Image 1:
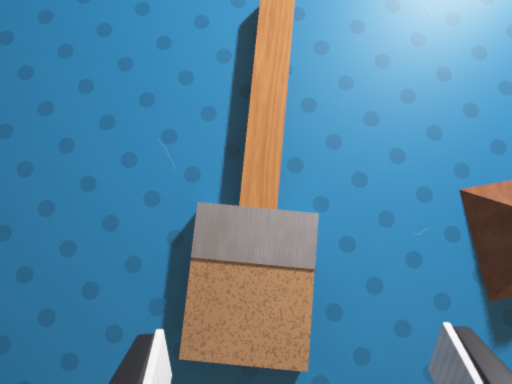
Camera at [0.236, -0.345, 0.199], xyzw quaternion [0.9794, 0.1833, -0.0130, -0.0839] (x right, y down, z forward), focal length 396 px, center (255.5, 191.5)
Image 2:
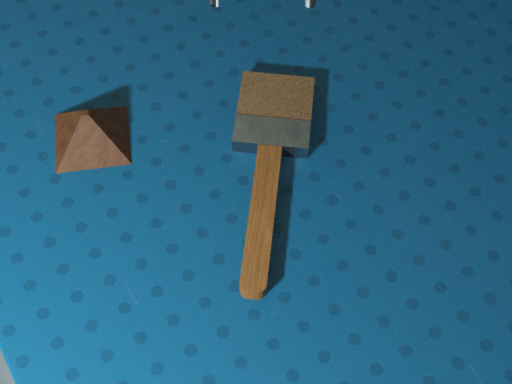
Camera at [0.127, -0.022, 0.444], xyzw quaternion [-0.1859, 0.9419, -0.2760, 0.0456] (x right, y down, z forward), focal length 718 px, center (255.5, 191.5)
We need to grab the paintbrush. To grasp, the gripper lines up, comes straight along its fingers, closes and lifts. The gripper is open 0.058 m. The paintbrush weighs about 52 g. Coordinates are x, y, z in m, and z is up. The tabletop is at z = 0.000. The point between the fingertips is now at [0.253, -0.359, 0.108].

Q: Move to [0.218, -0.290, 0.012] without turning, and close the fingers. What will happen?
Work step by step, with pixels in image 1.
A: Open fingertips: [201, 142] and [319, 139]
Their height above the table: 0.012 m
Way in: clear.
The fingers overlap it by 0.007 m from their tips.
Width at the pads: 0.018 m
Once gripped, the pads press on it about 5° from head-on.
Weight: about 52 g
Center of mass: [257, 209]
The pads can hold that.
Answer: It's held firmly, and lifts cleanly.
